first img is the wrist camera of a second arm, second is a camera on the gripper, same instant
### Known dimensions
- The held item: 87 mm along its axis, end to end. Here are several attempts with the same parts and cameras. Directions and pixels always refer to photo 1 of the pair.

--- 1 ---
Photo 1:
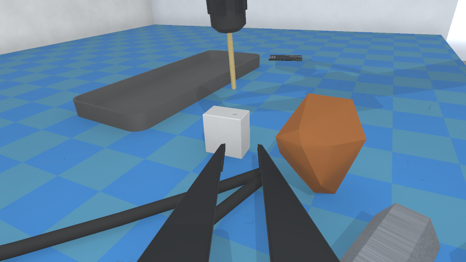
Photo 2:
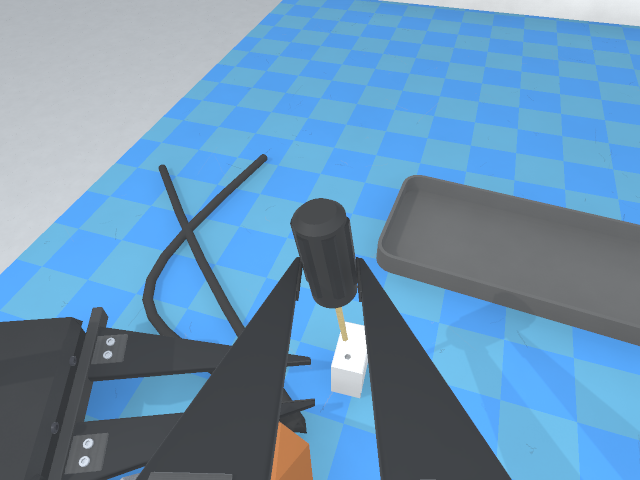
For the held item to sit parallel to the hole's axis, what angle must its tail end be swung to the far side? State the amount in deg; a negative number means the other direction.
7
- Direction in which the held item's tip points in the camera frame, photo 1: [0.07, 0.81, 0.58]

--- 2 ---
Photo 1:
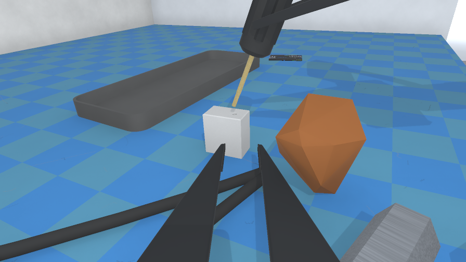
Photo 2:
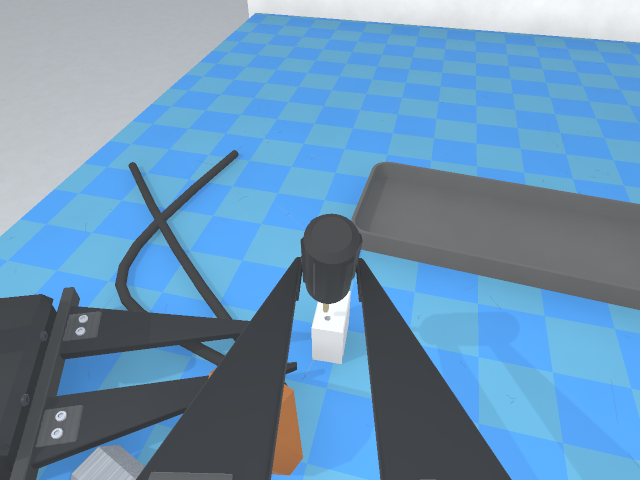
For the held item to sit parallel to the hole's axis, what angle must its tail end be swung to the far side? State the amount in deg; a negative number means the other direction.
4
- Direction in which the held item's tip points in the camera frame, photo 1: [-0.32, 0.81, 0.49]

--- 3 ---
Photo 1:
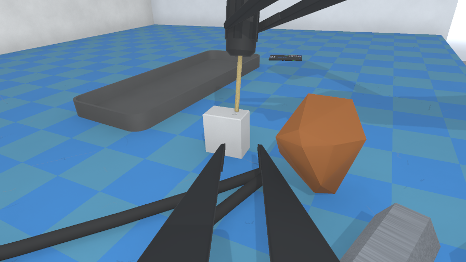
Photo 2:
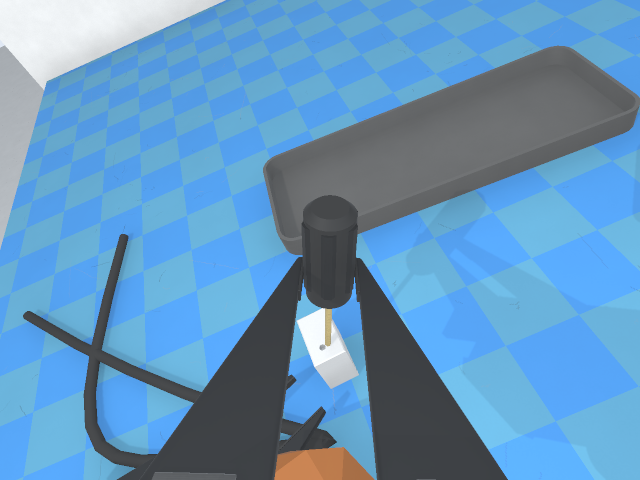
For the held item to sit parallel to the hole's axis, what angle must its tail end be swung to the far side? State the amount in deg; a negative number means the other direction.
-17
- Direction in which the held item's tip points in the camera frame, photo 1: [-0.06, 0.98, 0.18]
